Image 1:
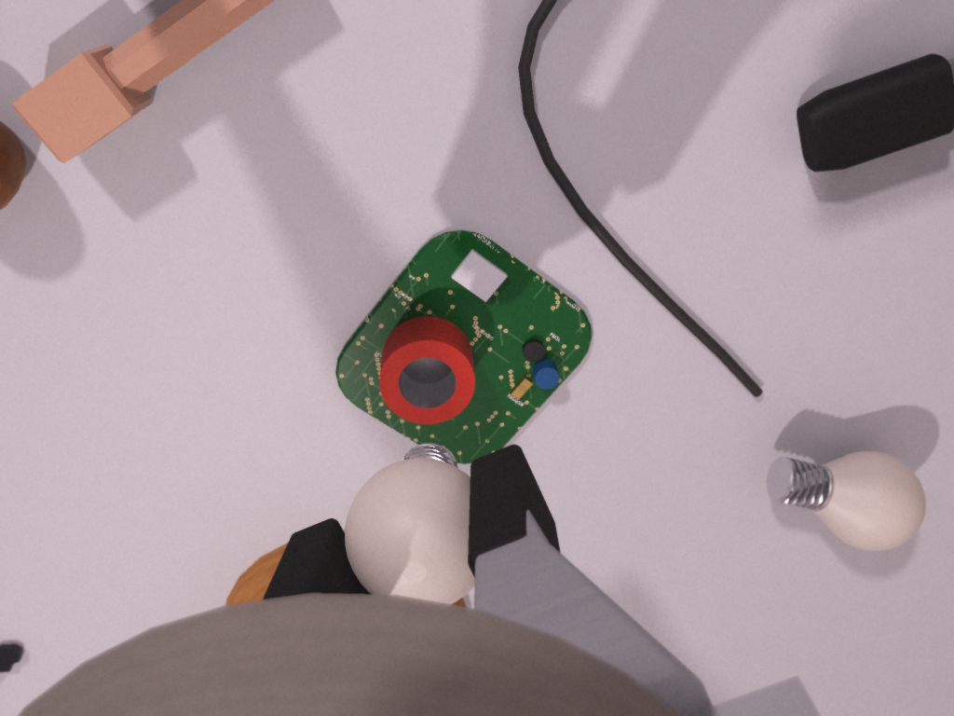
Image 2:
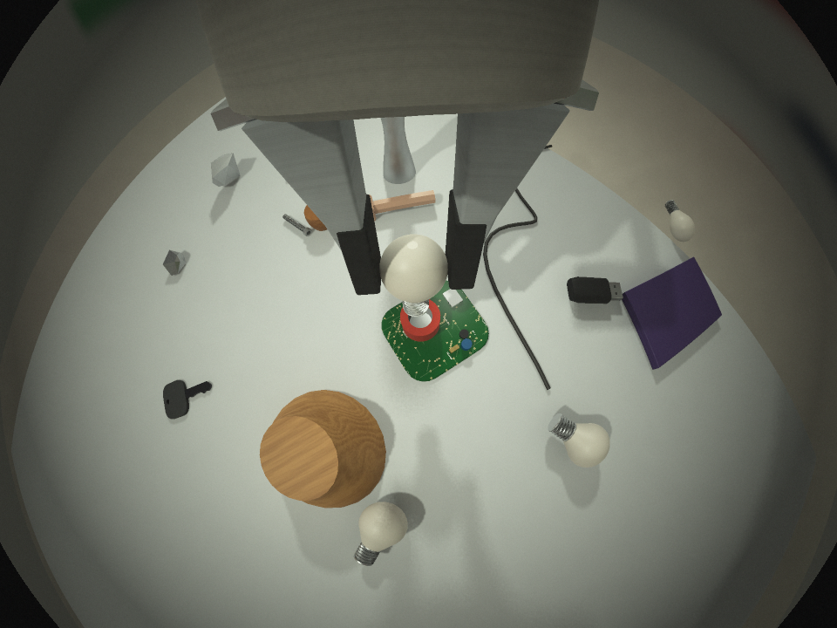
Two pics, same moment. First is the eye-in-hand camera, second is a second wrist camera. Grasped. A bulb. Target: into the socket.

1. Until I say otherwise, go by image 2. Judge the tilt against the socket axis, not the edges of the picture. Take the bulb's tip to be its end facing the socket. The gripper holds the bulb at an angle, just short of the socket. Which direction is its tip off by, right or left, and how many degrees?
Left, 2 degrees
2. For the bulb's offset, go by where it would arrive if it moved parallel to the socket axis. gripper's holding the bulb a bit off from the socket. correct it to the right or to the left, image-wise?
to the right
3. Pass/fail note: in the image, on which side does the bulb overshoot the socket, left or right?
Left
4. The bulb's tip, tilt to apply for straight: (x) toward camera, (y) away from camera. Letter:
y
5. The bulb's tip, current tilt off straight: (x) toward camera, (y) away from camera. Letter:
x
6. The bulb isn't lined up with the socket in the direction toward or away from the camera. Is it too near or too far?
Too near
